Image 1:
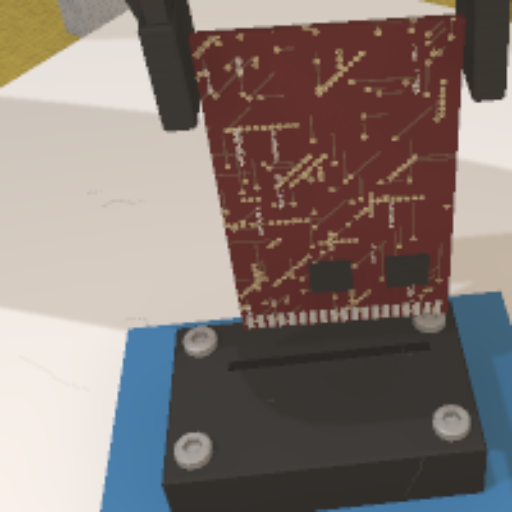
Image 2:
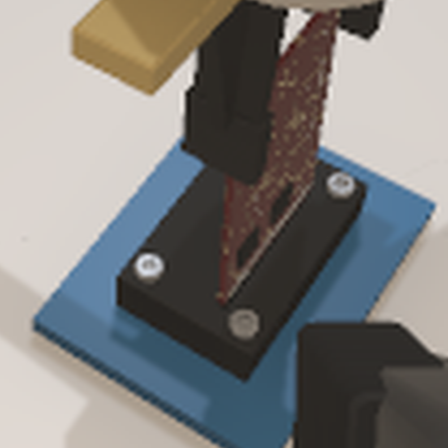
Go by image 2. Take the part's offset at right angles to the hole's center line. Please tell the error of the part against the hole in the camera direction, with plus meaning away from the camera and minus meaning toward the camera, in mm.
-4.2 mm

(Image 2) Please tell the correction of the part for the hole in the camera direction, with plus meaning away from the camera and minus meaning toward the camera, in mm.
+4.2 mm

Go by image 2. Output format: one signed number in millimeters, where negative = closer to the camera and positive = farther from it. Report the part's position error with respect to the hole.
-4.2

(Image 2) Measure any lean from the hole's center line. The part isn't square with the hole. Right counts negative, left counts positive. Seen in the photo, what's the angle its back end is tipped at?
3.3°
